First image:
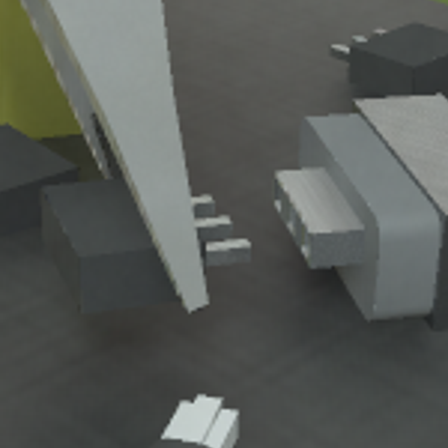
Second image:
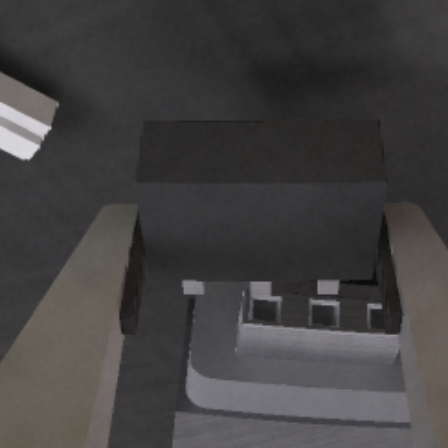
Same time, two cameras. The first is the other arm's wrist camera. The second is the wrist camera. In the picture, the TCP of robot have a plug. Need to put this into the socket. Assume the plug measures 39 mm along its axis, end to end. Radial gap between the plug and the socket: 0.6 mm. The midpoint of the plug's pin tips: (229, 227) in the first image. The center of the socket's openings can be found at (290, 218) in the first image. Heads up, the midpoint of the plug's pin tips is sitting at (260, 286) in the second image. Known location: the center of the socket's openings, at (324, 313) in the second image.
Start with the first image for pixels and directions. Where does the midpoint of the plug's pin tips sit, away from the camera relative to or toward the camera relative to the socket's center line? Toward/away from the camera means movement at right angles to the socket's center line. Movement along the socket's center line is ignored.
toward

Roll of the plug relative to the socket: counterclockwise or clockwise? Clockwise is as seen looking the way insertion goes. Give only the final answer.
counterclockwise

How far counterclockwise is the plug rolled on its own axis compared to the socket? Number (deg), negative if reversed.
2.7

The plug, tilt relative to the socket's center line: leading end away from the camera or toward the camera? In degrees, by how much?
away, 6.4 degrees

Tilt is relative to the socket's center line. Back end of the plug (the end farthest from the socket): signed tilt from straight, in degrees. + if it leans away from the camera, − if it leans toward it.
-6.4°
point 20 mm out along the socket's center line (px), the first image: (208, 225)
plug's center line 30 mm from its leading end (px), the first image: (98, 242)
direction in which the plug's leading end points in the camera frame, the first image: [0.95, -0.12, 0.29]
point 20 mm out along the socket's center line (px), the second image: (342, 257)
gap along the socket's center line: 19 mm
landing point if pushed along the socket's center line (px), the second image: (250, 336)
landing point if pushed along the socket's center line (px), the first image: (309, 219)

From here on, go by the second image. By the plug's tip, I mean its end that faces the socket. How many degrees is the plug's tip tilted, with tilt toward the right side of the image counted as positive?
5.9°

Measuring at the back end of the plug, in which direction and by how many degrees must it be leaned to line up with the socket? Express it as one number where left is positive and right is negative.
-5.9°
